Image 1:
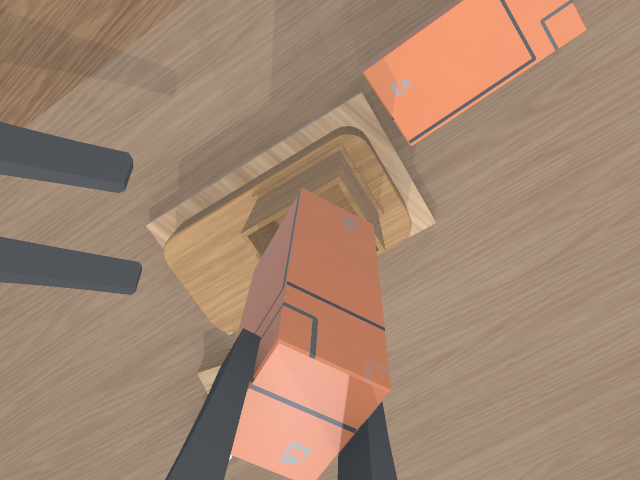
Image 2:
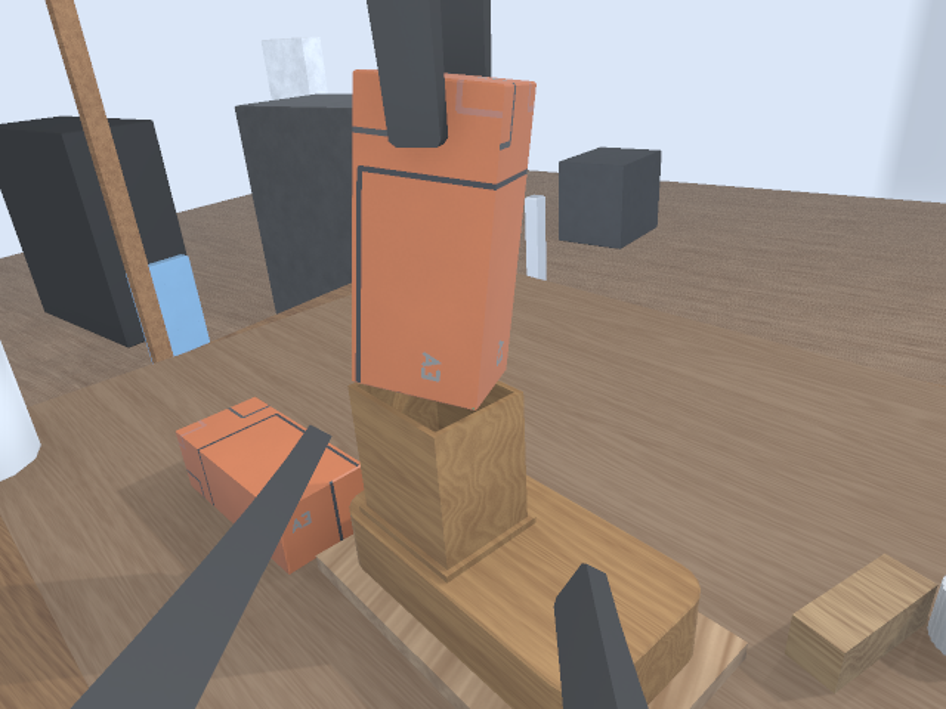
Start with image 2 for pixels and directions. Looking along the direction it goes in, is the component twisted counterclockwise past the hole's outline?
Yes.
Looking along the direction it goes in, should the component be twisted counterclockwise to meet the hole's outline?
No.
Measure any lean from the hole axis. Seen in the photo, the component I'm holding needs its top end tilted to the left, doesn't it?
Yes
